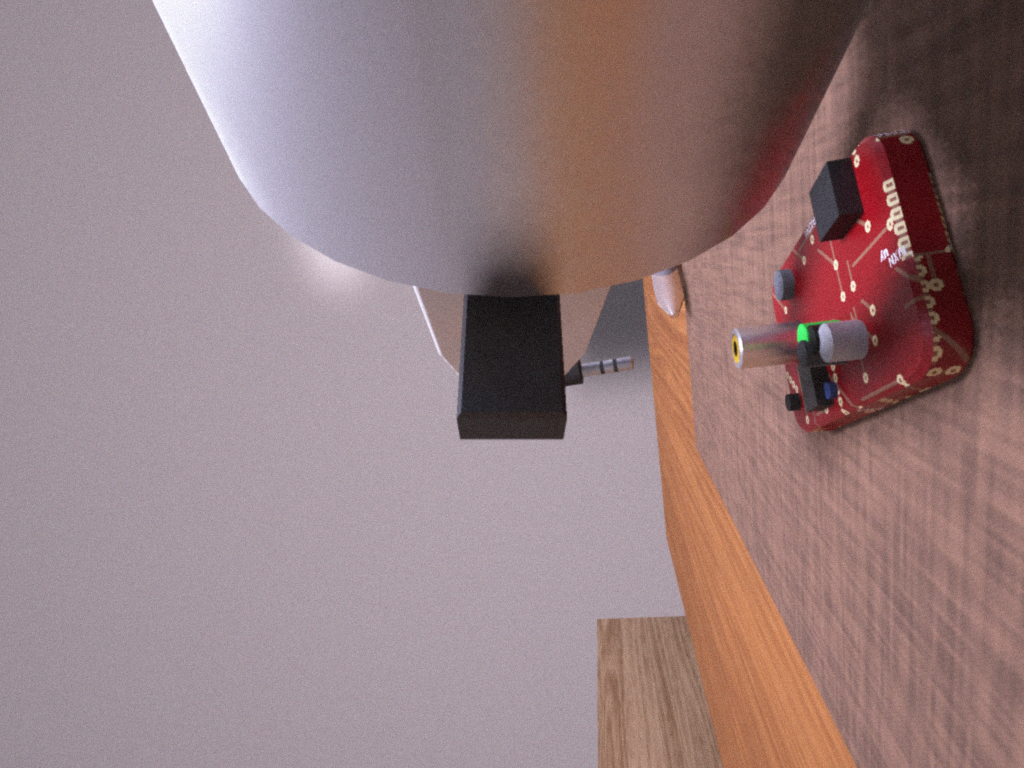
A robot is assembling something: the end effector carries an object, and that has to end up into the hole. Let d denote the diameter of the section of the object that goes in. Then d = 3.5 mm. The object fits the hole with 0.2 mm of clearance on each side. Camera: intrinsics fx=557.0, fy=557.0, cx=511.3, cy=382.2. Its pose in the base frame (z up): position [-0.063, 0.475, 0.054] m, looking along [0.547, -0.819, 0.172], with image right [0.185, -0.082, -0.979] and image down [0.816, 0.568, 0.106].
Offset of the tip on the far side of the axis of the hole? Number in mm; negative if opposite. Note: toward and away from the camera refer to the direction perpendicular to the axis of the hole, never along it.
2.4
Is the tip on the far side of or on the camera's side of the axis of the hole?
Far side
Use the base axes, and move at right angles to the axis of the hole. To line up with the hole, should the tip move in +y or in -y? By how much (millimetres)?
+y, 1.7 mm
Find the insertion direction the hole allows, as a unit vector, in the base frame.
[0.00, 0.00, -1.00]
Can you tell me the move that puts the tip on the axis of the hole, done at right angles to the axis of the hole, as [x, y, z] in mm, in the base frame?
[-1.8, 1.7, 0.0]
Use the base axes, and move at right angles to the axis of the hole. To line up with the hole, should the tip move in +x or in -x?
-x
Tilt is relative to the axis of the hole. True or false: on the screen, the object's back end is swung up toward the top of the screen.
False
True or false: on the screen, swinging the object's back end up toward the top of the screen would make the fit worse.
False
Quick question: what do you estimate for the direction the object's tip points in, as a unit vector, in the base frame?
[-0.09, 0.05, -0.99]
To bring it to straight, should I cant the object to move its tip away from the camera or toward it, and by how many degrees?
Tip away from the camera, 5°
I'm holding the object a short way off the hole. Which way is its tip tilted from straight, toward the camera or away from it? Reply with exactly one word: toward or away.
toward
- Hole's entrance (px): (735, 348)
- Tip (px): (633, 362)
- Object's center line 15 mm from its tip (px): (577, 371)
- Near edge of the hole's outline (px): (737, 348)
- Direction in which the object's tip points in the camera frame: [0.95, -0.15, -0.26]
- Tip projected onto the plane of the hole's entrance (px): (733, 351)
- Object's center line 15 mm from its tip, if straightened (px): (576, 368)
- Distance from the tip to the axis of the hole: 2.5 mm
